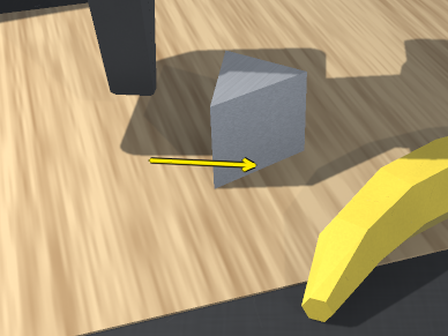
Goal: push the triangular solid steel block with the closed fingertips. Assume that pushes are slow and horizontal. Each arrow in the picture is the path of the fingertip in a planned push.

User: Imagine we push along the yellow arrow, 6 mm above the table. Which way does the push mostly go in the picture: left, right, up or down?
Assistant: right

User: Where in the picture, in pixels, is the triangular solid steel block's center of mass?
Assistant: [248, 116]

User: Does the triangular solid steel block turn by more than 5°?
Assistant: Yes.
